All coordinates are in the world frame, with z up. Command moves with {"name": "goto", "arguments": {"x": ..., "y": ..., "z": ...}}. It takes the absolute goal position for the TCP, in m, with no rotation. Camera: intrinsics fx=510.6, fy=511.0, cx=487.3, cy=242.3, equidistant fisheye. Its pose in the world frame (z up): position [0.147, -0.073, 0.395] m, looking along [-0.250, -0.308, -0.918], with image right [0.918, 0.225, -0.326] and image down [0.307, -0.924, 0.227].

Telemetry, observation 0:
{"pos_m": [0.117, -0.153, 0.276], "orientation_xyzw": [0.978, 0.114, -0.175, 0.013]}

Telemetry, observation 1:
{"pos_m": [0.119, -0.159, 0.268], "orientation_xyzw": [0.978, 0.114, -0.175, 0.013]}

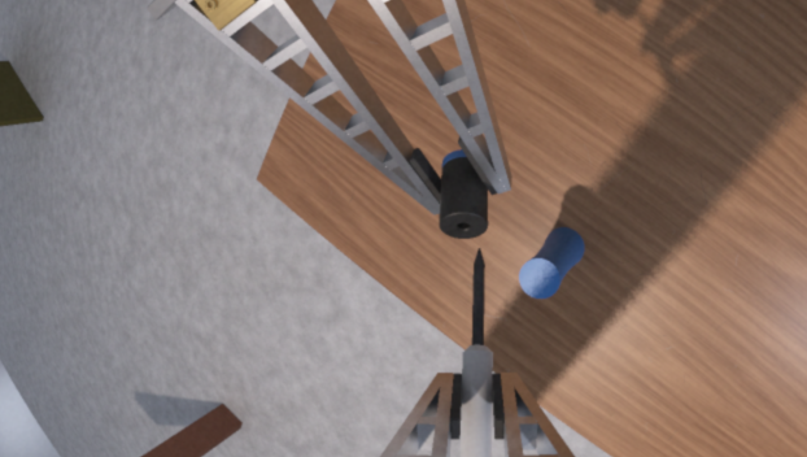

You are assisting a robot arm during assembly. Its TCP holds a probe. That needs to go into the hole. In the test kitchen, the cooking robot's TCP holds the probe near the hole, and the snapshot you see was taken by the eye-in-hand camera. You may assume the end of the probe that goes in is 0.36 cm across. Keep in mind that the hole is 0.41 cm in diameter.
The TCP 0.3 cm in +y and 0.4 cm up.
{"name": "goto", "arguments": {"x": 0.119, "y": -0.156, "z": 0.272}}
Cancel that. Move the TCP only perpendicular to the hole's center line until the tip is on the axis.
{"name": "goto", "arguments": {"x": 0.114, "y": -0.160, "z": 0.270}}
